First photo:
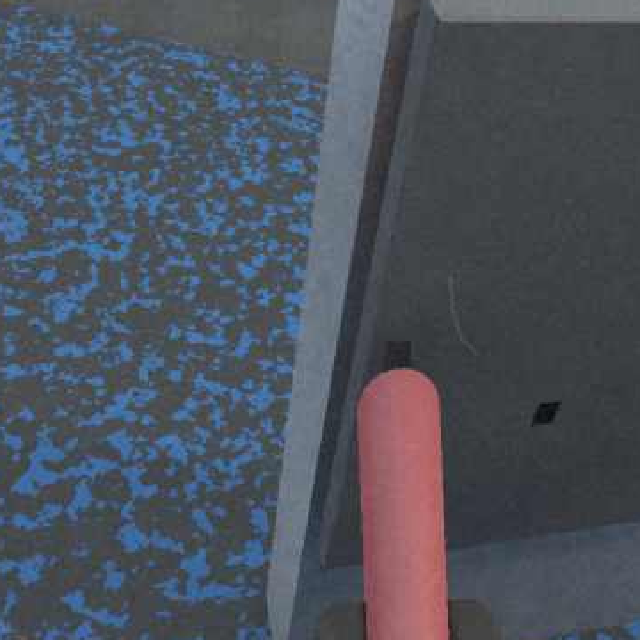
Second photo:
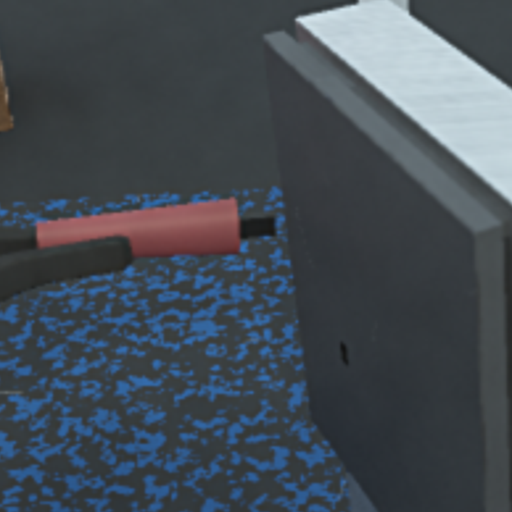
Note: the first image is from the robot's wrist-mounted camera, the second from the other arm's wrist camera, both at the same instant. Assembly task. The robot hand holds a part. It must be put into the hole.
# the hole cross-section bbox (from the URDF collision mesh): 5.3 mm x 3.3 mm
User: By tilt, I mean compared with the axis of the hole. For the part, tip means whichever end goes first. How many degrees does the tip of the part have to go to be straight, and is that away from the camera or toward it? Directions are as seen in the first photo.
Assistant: 11°, toward the camera
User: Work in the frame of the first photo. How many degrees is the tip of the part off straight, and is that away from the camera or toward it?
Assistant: 11°, away from the camera
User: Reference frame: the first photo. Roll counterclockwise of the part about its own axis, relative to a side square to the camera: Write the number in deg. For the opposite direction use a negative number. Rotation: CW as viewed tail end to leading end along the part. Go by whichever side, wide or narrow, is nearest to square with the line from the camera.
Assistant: -7
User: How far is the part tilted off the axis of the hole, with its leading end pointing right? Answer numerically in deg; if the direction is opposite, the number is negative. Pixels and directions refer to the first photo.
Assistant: 10
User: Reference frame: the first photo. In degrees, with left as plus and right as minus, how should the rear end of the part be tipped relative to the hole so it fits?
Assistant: -10°
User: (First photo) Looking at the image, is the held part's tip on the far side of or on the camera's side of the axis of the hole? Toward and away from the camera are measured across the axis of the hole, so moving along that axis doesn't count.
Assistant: Camera's side
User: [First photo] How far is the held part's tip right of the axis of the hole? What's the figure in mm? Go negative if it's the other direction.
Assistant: -14.9
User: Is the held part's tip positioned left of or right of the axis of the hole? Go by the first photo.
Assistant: Left
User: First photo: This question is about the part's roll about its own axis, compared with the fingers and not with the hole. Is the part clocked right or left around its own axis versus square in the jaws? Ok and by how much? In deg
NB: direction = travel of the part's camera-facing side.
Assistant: 6° right
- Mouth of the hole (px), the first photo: [545, 413]
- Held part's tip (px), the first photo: [396, 356]
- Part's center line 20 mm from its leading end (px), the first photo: [402, 505]
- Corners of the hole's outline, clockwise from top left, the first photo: [539, 403], [562, 400], [551, 423], [529, 426]
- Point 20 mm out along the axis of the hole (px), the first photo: [604, 548]
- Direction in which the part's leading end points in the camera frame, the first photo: [-0.01, -0.60, 0.80]
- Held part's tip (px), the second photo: [274, 223]
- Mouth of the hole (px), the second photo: [344, 353]
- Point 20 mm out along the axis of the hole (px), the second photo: [254, 383]
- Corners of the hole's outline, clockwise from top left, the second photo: [339, 339], [346, 347], [348, 367], [342, 359]
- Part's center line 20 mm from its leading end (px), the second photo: [179, 231]
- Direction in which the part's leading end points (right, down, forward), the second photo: [0.96, -0.09, 0.26]
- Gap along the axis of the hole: 3.0 mm
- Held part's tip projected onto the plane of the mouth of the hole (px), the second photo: [287, 219]
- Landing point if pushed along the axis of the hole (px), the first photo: [390, 335]
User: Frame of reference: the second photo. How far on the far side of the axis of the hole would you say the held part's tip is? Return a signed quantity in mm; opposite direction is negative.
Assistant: 9.6
